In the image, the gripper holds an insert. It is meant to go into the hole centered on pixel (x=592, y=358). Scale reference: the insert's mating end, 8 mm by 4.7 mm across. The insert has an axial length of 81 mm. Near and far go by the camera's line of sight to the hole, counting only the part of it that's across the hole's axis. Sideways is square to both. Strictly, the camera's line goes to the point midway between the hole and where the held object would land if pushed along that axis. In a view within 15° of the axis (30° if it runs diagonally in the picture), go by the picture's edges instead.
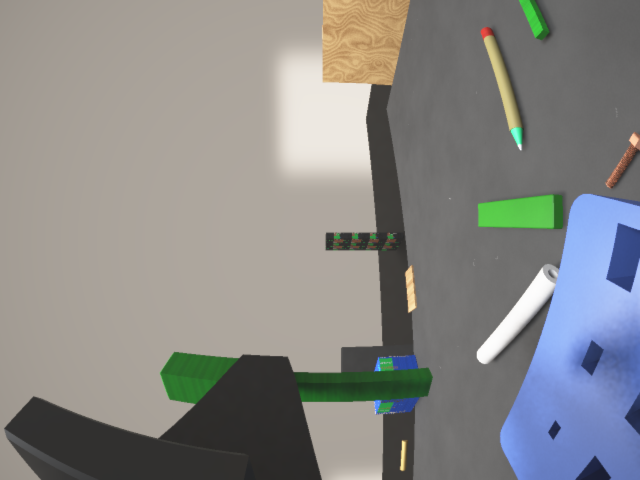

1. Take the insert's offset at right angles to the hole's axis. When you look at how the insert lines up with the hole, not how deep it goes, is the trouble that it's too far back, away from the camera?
Yes
